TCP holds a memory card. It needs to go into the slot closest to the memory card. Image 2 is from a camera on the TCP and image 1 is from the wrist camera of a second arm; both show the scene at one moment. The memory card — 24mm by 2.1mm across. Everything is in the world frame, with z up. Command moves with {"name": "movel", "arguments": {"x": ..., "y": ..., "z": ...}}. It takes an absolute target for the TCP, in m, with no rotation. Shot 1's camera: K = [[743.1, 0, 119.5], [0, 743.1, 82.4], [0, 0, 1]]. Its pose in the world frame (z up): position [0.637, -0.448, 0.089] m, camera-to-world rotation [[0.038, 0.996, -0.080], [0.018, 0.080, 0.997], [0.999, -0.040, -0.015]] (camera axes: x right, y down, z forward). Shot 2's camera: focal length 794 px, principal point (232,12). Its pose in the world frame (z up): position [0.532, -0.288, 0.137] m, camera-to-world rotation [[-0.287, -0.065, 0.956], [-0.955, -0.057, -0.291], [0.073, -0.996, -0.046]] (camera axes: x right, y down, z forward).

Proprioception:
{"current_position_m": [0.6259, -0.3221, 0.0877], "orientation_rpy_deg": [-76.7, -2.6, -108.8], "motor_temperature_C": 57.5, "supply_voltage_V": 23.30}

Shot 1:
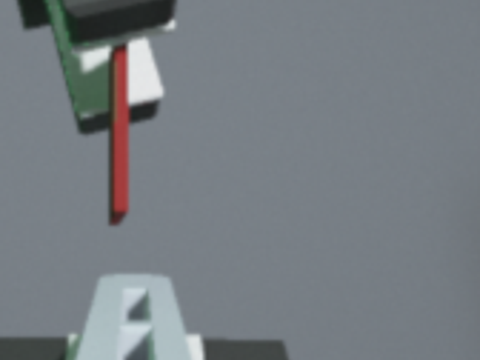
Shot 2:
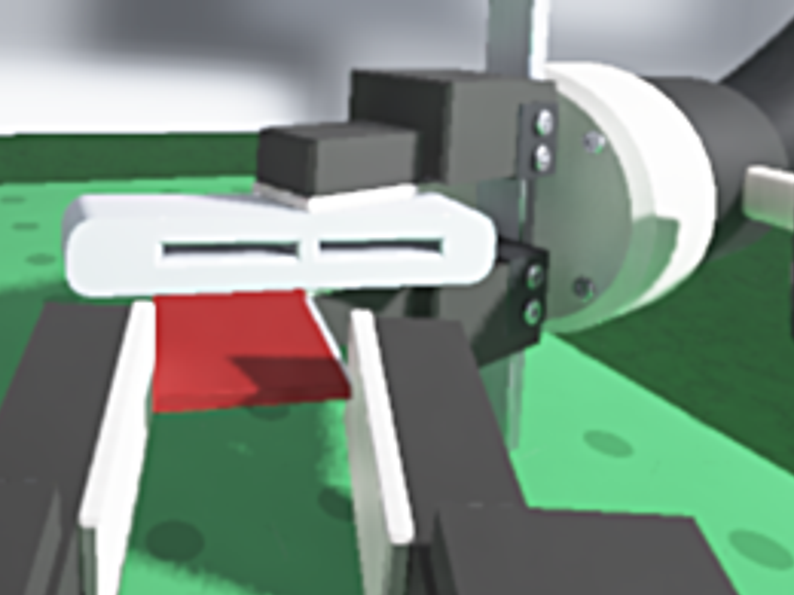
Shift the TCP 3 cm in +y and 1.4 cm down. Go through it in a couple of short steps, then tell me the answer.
Now at [0.6259, -0.3221, 0.0877]
Move by [0.0000, 0.0300, -0.0140]
x: 0.6259 + 0.0000 = 0.6259
y: -0.3221 + 0.0300 = -0.2921
z: 0.0877 - 0.0140 = 0.0737
=> {"name": "movel", "arguments": {"x": 0.6259, "y": -0.2921, "z": 0.0737}}
